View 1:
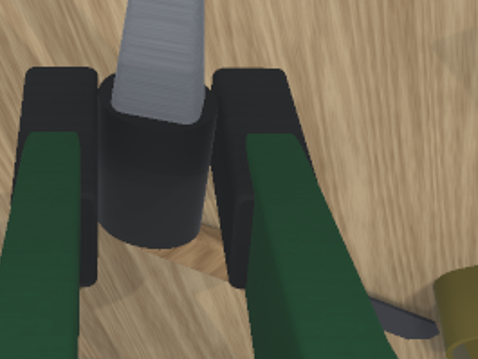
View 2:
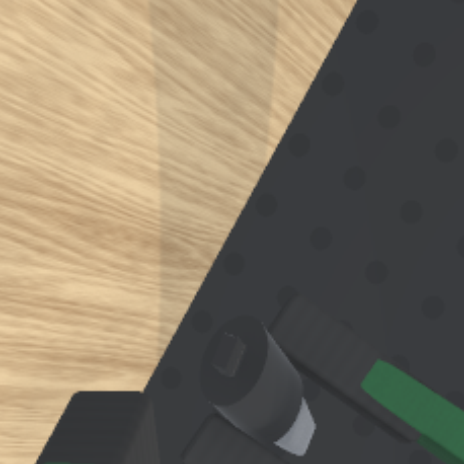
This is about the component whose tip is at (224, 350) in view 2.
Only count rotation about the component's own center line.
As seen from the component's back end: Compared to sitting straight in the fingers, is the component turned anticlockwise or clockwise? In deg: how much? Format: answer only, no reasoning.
Clockwise, 13°
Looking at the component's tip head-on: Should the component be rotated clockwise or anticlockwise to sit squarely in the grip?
Clockwise
